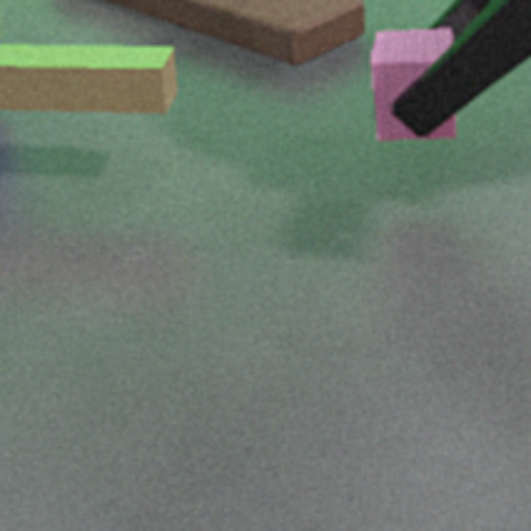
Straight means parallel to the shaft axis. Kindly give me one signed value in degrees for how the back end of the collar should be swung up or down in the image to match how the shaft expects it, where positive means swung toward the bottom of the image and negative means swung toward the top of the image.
+3°
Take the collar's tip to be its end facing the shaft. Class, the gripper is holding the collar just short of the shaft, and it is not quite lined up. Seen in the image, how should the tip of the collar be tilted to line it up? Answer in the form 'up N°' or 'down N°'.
up 3°
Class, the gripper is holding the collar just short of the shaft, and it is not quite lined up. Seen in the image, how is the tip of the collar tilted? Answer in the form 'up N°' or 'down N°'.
down 3°
